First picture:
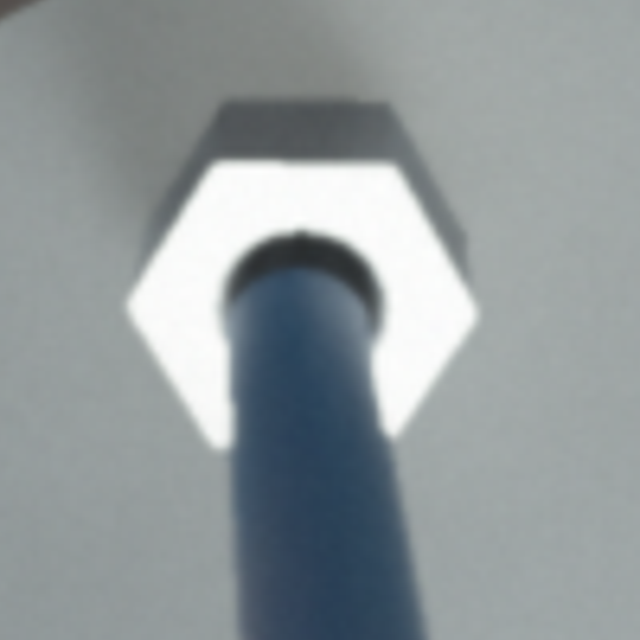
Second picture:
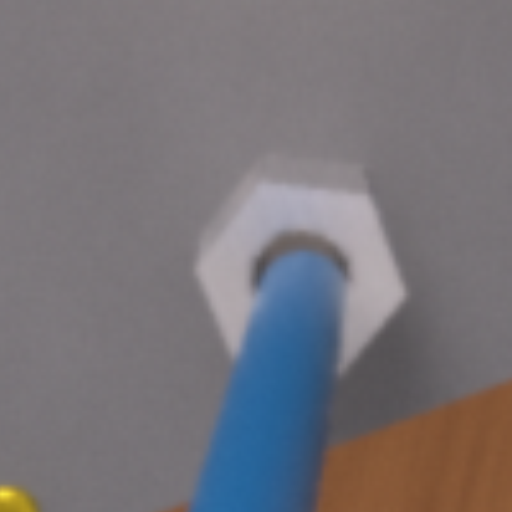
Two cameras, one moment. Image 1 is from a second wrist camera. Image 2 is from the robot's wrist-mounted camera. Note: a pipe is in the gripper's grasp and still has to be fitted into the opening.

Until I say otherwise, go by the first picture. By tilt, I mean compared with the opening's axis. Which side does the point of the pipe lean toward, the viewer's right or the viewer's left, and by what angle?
The viewer's left, 4°
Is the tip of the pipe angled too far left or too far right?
Too far left
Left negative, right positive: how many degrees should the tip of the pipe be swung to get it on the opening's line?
4°
